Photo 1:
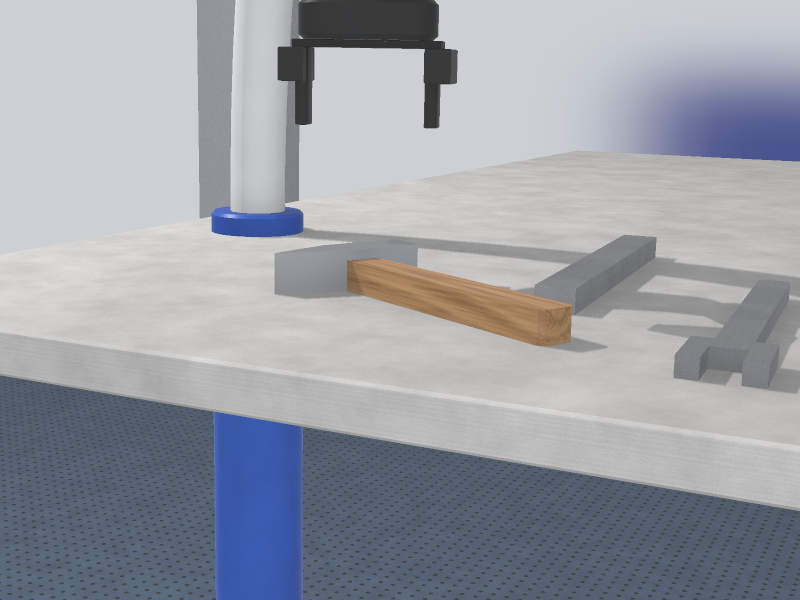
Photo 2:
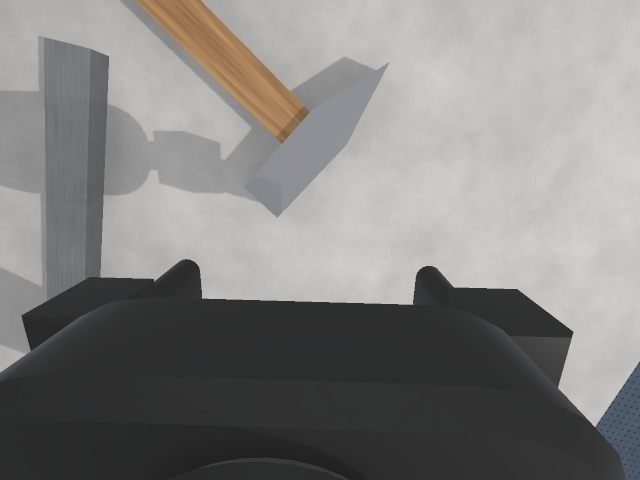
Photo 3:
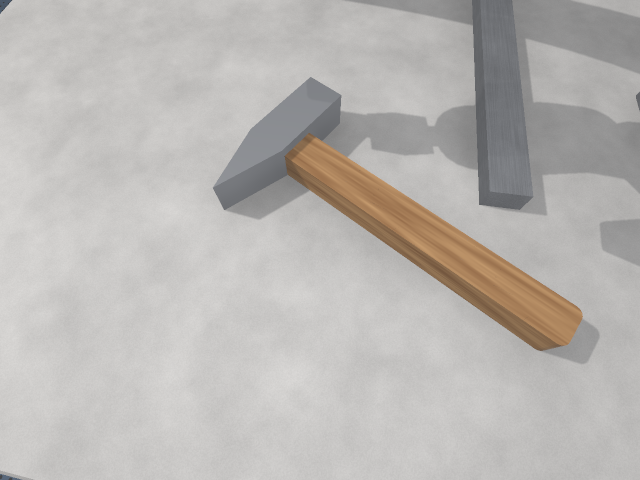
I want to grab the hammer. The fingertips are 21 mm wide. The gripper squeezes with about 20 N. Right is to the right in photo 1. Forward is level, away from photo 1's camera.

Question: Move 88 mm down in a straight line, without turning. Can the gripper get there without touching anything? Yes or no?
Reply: Yes
